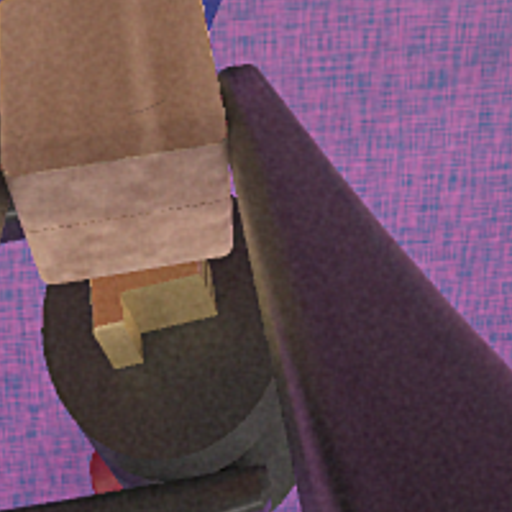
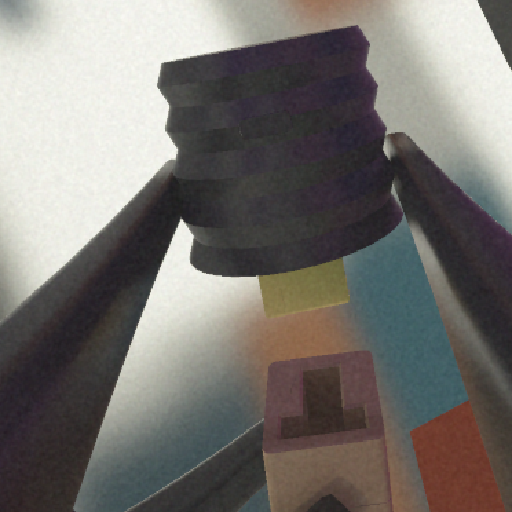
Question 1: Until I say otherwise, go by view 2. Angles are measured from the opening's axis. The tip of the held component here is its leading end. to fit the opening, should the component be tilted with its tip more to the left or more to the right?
left
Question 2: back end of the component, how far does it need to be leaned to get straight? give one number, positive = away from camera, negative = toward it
-9°
